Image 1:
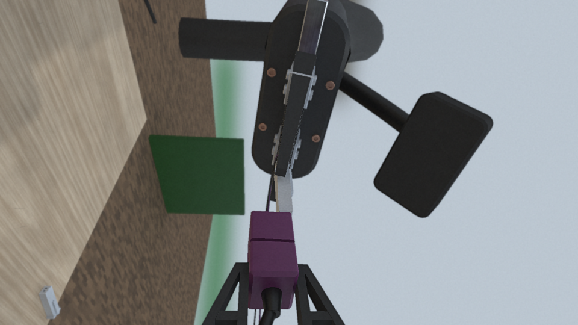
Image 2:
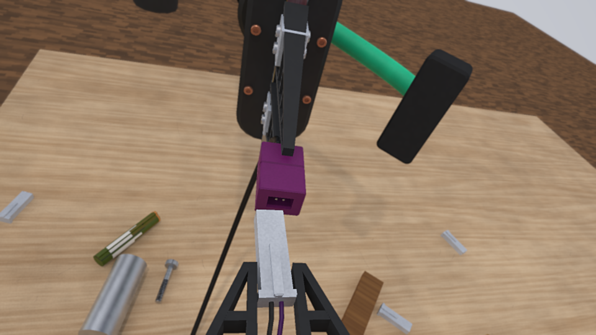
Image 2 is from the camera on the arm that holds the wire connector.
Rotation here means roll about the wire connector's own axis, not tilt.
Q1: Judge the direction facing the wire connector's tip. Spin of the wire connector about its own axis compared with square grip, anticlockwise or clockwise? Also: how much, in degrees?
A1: anticlockwise, 4.3°
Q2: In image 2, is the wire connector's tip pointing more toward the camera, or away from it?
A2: away
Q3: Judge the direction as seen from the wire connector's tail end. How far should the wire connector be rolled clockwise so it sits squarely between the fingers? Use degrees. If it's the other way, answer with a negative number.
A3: -4.3
